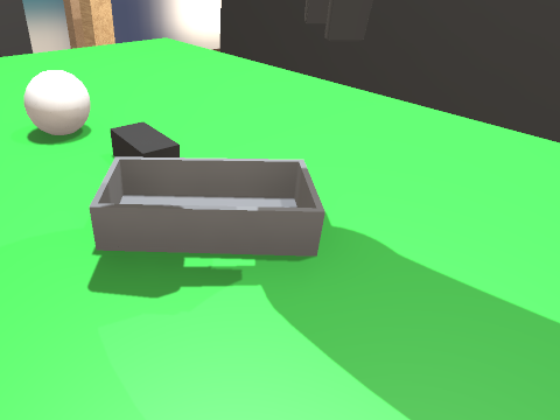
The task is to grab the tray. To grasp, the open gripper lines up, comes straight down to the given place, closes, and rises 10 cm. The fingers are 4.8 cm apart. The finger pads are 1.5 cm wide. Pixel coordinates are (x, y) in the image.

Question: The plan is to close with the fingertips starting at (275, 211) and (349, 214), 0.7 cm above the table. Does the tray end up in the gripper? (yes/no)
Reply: yes
